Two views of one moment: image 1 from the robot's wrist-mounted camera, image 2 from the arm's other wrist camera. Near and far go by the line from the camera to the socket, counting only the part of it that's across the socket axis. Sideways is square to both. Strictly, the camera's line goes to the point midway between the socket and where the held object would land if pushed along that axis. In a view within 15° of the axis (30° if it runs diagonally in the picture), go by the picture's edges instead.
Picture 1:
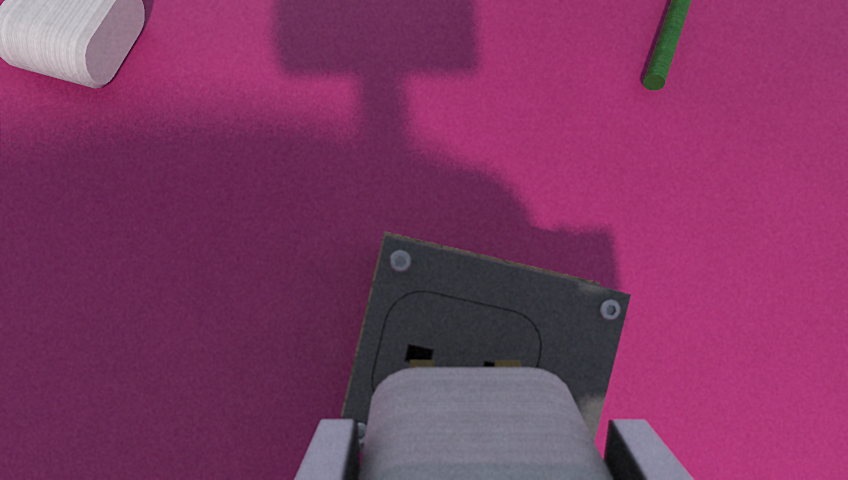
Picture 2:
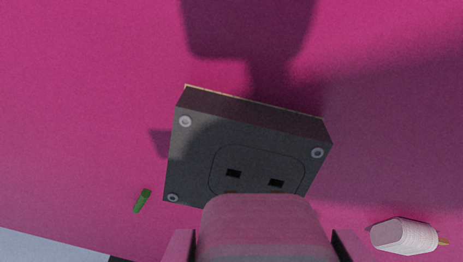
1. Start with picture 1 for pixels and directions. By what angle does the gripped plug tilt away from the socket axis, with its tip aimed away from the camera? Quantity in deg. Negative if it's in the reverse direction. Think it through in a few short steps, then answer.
Tip at (464, 365)
30 mm back along its center line: (476, 445)
If it were straight, that would be at (487, 409)
The difference has a component of 29.4 px away from the camera
At about 4.85 px/mm, that's 29.4 / 4.85 = 6.1 mm
Its rear end leans asin(6.1 / 30) = 12° that way, so its tip points toward the camera
Final answer: -12
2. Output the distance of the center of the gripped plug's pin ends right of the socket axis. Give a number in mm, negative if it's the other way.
+1.5
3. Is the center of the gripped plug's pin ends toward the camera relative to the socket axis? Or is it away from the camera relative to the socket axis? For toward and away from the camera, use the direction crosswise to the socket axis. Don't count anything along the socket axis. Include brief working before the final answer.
Picture 1: tip at (464, 365), socket at (457, 364)
Picture 2: tip at (253, 193), socket at (255, 178)
Let g be the gap along the axis, d the offset away from picture 1's camera, and s the offset to the right in picture 1
s ≈ 1.5 mm
In picture 1 it looks 1.1 mm out along the axis: 0.31 g + 0.95 d - 0.02 s = 1.1
In picture 2 it looks 7.1 mm out along the axis: 0.67 g - 0.68 d + 0.29 s = 7.1
Solving: g = 8.4 mm, d = -1.5 mm
Final answer: toward
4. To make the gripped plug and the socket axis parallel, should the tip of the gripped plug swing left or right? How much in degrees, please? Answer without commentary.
left, 10°
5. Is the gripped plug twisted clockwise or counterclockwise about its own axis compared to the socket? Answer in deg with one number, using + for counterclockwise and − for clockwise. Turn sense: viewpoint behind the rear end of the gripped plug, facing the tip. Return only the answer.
+14
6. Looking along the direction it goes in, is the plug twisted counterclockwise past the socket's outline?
Yes.
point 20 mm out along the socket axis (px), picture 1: (469, 388)
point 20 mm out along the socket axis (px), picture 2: (255, 209)
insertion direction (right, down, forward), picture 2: [0.07, -0.53, 0.84]
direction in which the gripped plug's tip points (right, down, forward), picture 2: [0.00, -0.30, 0.95]
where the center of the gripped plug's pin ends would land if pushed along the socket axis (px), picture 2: (253, 181)
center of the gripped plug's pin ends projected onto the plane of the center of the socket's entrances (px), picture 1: (459, 356)
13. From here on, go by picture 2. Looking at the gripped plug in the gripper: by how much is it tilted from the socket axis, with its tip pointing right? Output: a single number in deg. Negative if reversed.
-5
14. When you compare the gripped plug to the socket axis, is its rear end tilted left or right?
right
